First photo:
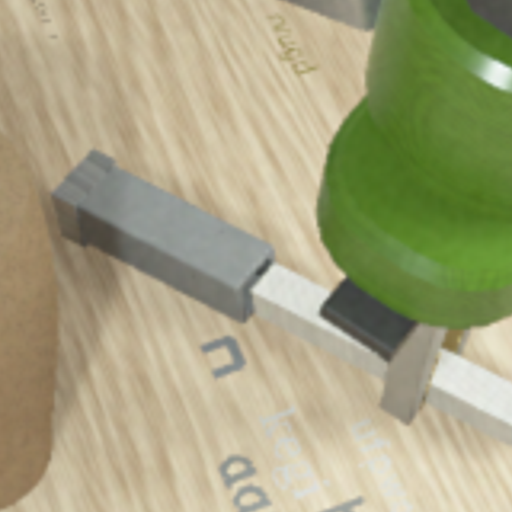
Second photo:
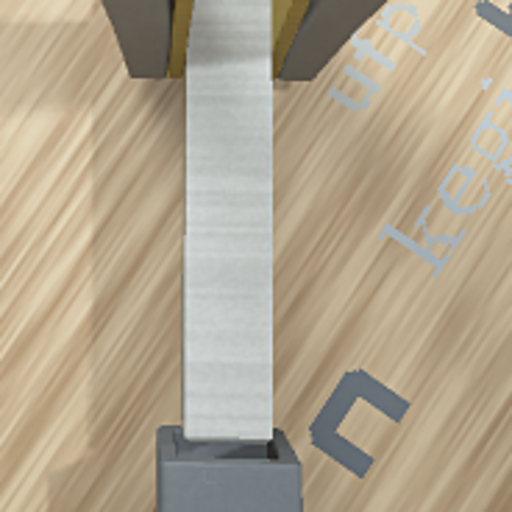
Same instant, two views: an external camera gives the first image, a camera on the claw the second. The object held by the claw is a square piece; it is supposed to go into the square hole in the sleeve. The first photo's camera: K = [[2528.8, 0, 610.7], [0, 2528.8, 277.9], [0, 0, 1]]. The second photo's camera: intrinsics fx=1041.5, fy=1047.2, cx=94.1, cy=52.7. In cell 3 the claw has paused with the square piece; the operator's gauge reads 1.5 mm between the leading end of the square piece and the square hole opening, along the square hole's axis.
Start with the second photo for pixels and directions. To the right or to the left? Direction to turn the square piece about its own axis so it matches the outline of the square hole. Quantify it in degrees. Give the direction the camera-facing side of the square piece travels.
0°

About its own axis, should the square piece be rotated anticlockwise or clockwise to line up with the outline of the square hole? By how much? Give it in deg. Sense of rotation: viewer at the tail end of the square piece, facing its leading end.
0°

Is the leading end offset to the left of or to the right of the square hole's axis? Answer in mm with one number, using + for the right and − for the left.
0.0

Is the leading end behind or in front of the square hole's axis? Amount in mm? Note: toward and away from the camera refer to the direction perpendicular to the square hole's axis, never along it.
0.0 mm
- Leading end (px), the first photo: (263, 288)
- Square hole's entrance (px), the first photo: (258, 285)
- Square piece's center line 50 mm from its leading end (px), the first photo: (417, 366)
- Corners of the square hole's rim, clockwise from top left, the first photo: (269, 256), (274, 283), (247, 315), (242, 288)
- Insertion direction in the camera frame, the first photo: [-0.86, -0.42, 0.29]
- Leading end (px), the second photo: (224, 431)
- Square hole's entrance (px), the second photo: (224, 443)
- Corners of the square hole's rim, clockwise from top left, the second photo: (174, 429), (267, 432), (279, 459), (178, 456)
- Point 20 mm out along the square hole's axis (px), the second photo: (225, 286)
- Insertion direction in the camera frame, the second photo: [-0.01, 1.00, -0.09]
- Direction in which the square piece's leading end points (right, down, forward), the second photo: [-0.01, 1.00, -0.09]
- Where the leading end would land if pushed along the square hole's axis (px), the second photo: (224, 443)
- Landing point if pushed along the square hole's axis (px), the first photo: (258, 285)
